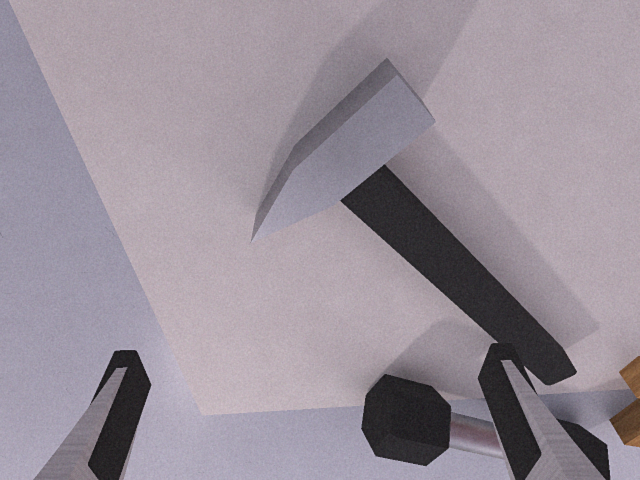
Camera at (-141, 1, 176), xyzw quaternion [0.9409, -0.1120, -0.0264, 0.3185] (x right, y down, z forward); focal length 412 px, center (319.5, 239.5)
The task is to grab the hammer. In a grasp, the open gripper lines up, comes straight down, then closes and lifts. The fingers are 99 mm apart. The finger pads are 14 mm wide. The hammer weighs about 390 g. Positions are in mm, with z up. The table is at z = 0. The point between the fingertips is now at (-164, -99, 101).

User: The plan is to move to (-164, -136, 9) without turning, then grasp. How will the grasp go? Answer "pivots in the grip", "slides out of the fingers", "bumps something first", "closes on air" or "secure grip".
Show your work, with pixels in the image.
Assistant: Open fingertips: (235, 260) and (423, 257)
Their height above the table: 9 mm
Way in: a finger hits the hammer at (425, 277).
Answer: bumps something first
